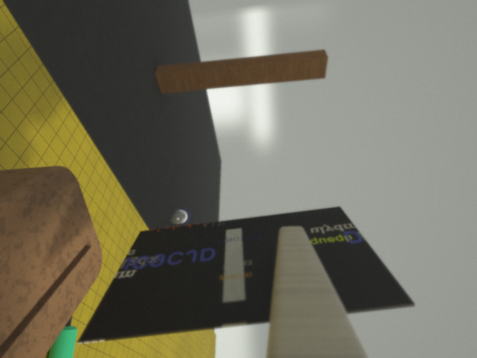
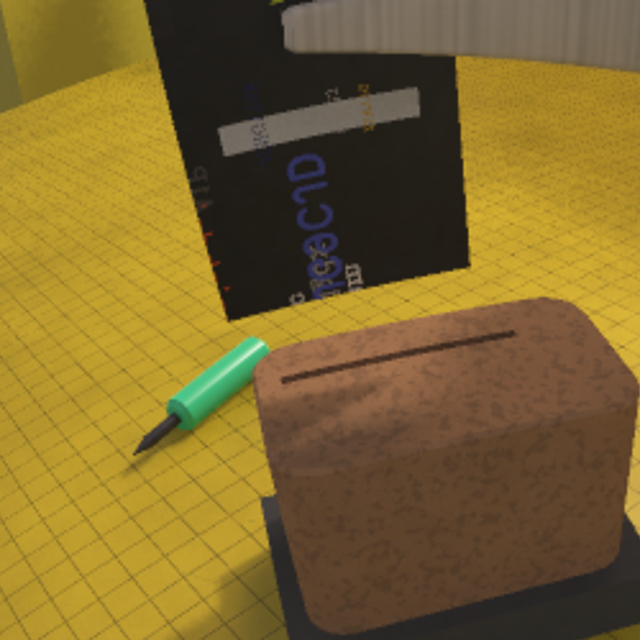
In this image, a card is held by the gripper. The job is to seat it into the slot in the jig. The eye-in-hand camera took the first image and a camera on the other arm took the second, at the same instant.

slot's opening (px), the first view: [46, 297]
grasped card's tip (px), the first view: [116, 273]
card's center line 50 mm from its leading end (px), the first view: [261, 256]
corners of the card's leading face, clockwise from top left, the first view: [139, 232], [139, 234], [80, 339], [79, 336]
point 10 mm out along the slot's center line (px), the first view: [76, 295]
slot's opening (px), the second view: [400, 354]
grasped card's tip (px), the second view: [349, 292]
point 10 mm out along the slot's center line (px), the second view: [397, 318]
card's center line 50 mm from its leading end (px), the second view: [312, 75]
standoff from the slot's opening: 19 mm
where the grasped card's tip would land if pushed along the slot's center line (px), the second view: [357, 362]
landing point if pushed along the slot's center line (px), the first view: [64, 275]
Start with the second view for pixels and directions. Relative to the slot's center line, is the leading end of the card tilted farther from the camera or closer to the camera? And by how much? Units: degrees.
farther, 3°
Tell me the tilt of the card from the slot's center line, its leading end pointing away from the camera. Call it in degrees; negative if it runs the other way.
3
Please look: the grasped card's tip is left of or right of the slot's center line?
left
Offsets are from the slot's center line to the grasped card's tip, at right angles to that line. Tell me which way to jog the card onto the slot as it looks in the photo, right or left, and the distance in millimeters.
Right, 10 millimeters
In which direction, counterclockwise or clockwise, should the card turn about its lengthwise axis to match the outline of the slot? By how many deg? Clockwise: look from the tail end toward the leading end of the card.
counterclockwise, 3°
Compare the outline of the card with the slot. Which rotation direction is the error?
Clockwise
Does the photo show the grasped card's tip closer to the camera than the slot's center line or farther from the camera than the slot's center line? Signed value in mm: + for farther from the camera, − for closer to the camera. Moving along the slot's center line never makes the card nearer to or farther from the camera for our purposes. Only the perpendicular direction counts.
-1
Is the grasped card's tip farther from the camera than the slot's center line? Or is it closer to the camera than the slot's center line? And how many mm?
closer, 1 mm
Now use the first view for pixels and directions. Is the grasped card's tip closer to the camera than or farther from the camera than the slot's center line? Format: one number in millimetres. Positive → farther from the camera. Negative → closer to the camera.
8
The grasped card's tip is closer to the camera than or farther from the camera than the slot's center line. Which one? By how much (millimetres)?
farther, 8 mm
